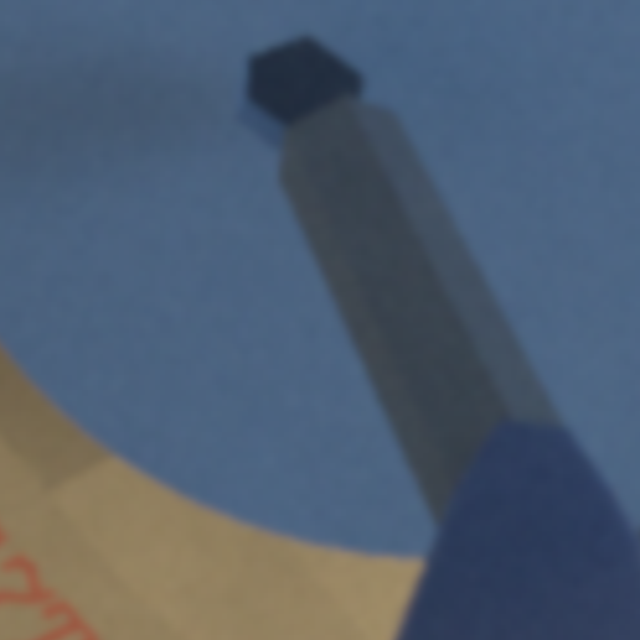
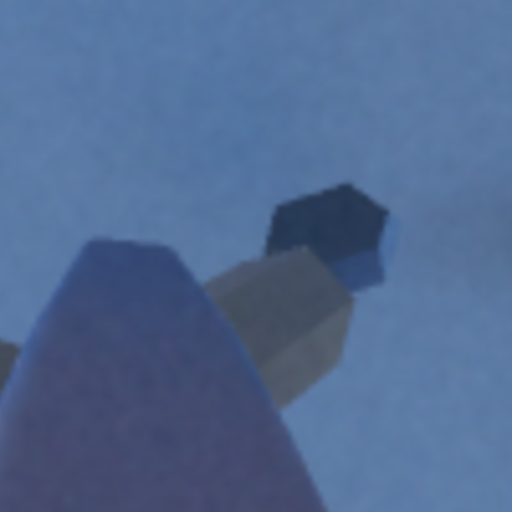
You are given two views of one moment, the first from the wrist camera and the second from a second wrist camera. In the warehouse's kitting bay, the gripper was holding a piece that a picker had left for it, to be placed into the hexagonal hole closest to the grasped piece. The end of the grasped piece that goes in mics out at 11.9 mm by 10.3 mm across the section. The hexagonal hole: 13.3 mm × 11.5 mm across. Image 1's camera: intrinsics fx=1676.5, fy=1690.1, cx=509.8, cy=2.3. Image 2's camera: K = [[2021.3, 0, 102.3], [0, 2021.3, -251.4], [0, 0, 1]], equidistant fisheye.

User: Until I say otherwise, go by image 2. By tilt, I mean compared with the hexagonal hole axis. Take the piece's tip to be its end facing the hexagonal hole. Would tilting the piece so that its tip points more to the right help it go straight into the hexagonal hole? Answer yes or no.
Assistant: no
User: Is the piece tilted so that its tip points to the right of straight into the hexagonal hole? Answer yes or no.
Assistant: yes
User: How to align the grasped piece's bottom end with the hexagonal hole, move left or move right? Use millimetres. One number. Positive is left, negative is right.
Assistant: -4.4
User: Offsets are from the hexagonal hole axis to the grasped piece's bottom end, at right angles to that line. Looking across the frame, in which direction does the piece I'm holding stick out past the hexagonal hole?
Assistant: To the left.
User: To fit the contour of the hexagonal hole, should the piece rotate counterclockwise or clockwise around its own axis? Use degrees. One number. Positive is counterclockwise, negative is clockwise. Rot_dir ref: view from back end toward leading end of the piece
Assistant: -2.3
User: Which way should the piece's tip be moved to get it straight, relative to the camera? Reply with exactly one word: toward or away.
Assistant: toward
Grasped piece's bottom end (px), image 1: (336, 144)
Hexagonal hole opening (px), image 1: (299, 98)
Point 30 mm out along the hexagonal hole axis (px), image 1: (254, 256)
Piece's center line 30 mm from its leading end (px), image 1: (469, 411)
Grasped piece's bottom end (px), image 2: (290, 313)
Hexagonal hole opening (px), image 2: (331, 244)
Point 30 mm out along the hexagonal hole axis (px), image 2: (369, 468)
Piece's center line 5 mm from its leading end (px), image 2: (269, 327)
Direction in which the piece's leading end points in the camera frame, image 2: [0.41, 0.03, 0.91]
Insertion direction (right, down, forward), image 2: [0.00, -0.35, 0.94]
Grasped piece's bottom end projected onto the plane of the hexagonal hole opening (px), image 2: (281, 245)
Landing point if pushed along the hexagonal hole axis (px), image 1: (346, 98)
